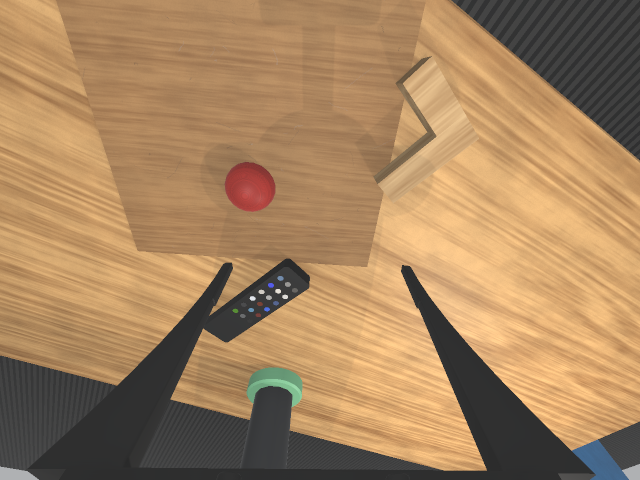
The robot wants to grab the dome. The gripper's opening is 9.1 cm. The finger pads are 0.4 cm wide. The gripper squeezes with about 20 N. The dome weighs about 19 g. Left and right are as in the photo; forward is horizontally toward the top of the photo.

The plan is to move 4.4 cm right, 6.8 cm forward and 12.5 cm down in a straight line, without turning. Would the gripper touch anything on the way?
Yes.
